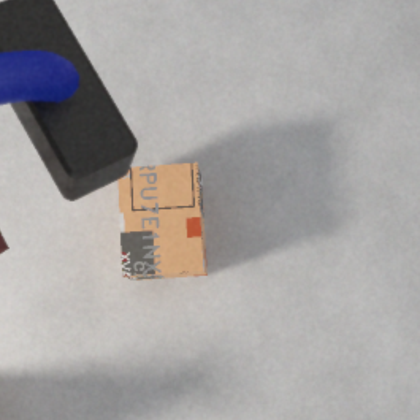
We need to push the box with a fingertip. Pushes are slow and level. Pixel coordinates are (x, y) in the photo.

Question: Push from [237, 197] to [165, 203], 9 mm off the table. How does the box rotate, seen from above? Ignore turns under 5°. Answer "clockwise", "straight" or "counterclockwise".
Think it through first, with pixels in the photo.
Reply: In the photo, it goes mostly left.
The center of mass is at [163, 223]. Projected to the push's height, it's at [166, 226].
The push's line passes above the center of mass.
Pushing left, above the center of mass, turns it counterclockwise.
Answer: counterclockwise
